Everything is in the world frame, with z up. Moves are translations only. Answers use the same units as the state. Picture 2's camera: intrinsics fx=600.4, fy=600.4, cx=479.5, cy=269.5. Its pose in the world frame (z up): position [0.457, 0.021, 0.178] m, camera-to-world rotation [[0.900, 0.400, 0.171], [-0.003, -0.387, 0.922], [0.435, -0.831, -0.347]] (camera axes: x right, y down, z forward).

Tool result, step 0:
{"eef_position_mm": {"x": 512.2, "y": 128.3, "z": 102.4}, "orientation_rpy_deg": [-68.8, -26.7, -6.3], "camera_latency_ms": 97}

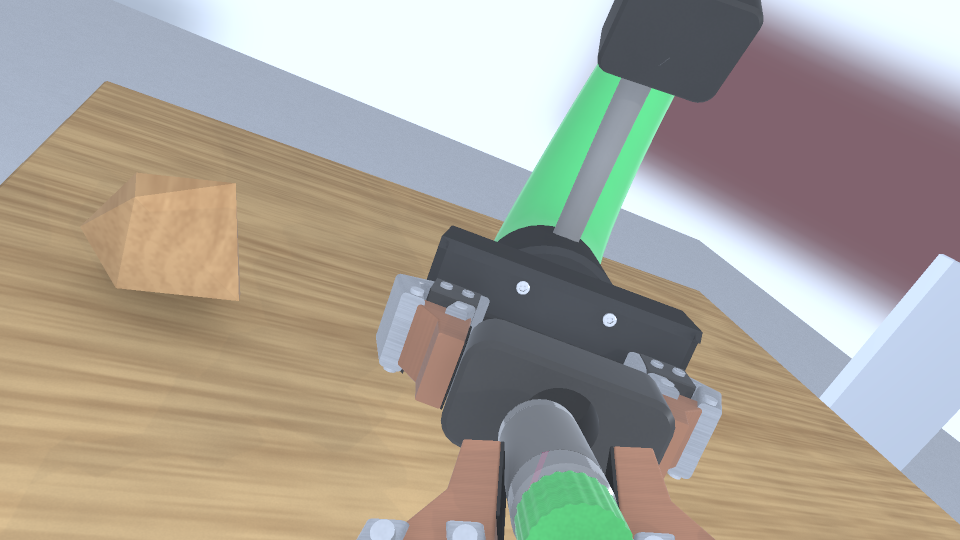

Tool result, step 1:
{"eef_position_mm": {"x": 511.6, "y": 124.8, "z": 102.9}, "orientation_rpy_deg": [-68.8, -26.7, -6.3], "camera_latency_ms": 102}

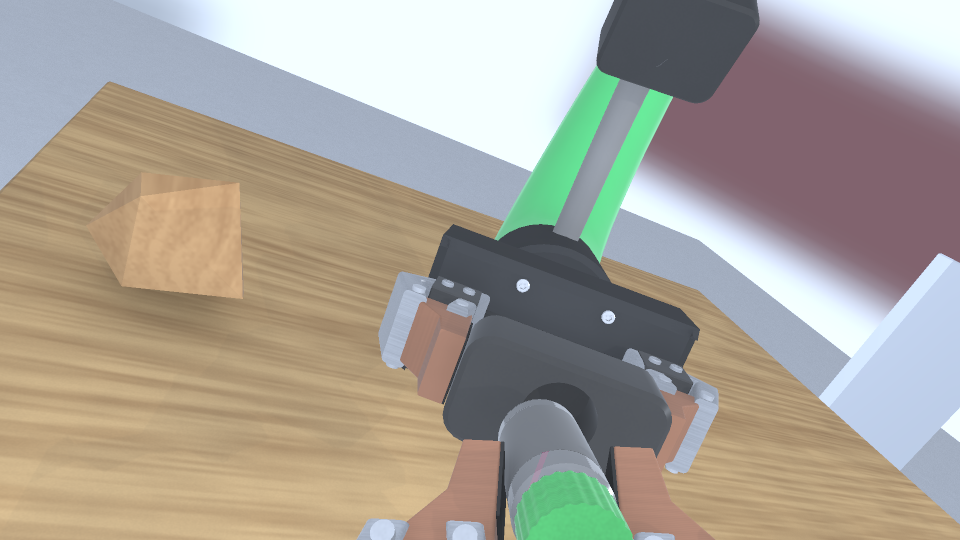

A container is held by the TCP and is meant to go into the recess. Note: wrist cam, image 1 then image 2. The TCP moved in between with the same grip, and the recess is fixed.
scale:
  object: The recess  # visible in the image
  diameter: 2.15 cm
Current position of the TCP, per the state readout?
{"x": 511.6, "y": 124.8, "z": 102.9}
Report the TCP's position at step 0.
{"x": 512.2, "y": 128.3, "z": 102.4}
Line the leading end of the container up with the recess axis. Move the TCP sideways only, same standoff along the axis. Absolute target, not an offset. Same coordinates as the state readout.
{"x": 517.3, "y": 124.1, "z": 104.2}
